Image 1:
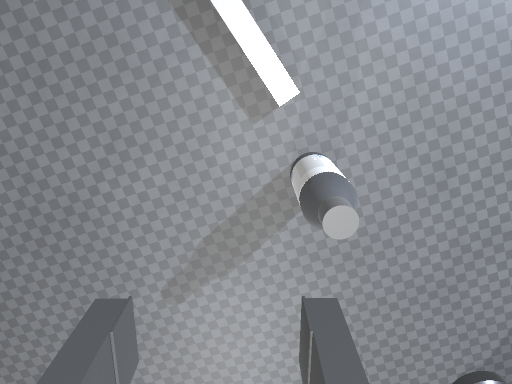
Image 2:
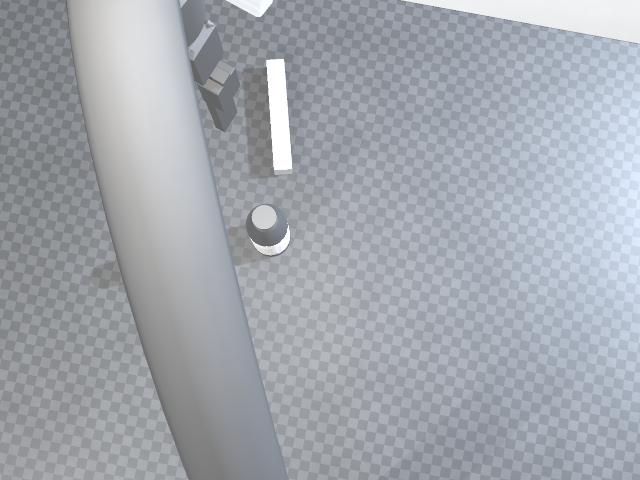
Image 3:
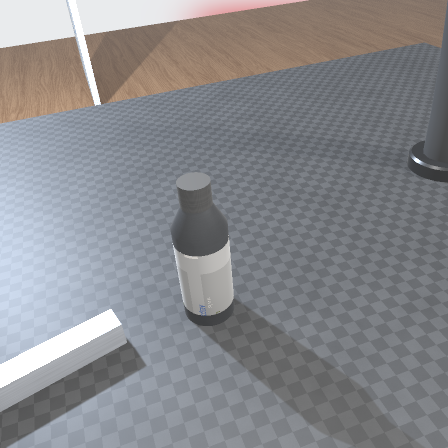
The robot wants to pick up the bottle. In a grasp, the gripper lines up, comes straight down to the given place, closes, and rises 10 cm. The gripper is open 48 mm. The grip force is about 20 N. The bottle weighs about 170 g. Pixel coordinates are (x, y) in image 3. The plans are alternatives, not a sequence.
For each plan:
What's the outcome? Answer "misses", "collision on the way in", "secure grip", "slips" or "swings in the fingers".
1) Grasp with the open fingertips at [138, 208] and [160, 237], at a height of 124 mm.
misses
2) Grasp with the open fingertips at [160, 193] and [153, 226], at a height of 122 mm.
misses
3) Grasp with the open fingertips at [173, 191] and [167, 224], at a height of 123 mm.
slips
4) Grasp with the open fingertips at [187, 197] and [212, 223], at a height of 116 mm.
secure grip
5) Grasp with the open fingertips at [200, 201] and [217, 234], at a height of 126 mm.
collision on the way in
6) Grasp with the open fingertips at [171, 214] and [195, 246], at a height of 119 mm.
collision on the way in
